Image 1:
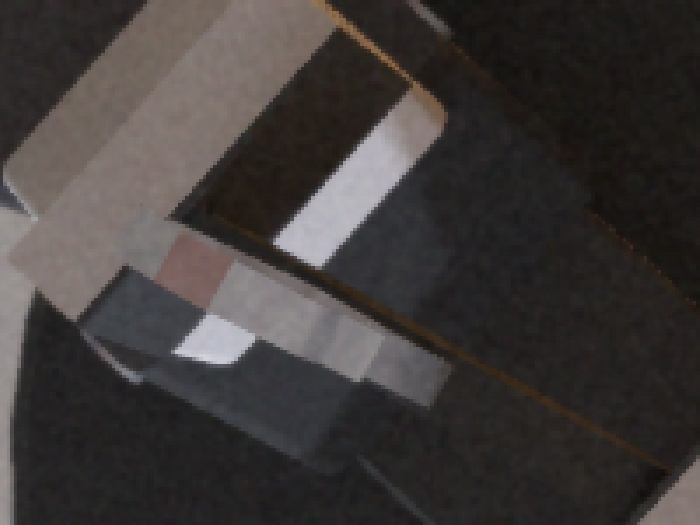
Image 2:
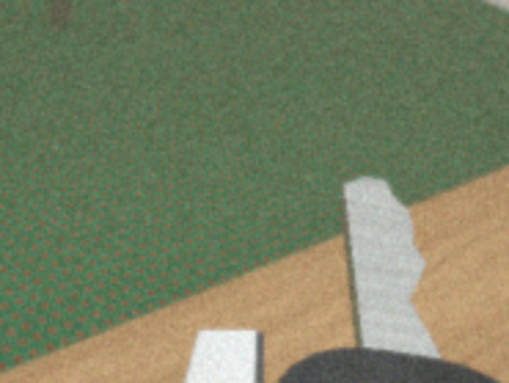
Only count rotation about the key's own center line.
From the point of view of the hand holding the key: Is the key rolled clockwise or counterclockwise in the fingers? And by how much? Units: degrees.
clockwise, 13°
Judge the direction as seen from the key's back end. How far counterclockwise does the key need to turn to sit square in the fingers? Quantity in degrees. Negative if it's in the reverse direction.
13
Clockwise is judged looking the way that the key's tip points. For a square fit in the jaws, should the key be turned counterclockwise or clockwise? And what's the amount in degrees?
counterclockwise, 13°
